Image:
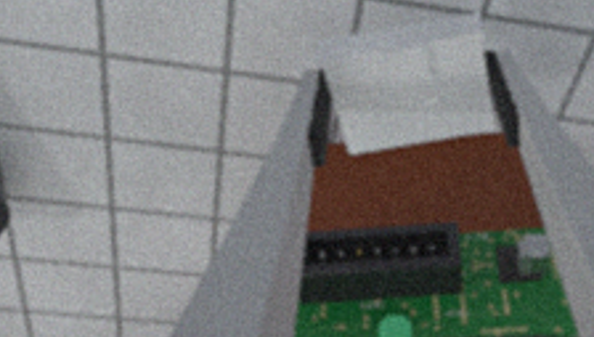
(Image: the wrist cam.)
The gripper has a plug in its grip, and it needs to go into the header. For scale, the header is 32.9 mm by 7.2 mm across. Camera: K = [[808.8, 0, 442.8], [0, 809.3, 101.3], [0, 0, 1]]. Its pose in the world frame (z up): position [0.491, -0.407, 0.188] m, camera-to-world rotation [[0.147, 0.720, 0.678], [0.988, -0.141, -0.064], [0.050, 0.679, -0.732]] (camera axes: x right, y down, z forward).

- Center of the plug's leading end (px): [421, 132]
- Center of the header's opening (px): [376, 247]
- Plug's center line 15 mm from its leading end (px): [409, 80]
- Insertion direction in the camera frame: [0.04, 0.73, 0.68]
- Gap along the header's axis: 22 mm
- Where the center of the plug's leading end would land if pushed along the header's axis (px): [427, 196]
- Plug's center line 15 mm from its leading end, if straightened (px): [417, 82]

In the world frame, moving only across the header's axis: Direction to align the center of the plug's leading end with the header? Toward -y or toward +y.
-y

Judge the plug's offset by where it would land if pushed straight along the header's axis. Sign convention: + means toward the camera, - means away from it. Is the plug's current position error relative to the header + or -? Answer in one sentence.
The error is -.

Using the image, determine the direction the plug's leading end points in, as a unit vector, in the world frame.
[1.00, 0.00, 0.06]

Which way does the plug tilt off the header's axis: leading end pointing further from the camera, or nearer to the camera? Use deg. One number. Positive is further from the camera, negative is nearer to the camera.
-3.9

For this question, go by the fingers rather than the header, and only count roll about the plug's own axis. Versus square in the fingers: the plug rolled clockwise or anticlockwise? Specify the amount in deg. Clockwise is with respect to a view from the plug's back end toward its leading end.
0.2° clockwise

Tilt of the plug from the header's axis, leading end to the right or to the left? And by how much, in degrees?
5.7° right

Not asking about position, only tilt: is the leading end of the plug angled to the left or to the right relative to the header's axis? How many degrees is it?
5.7° right

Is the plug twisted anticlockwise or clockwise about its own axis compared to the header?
Anticlockwise

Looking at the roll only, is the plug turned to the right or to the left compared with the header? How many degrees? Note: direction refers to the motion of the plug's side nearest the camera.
2.5° right

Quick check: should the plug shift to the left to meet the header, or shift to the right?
It should shift to the left.

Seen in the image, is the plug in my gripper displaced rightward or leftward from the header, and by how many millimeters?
Rightward, 13 mm
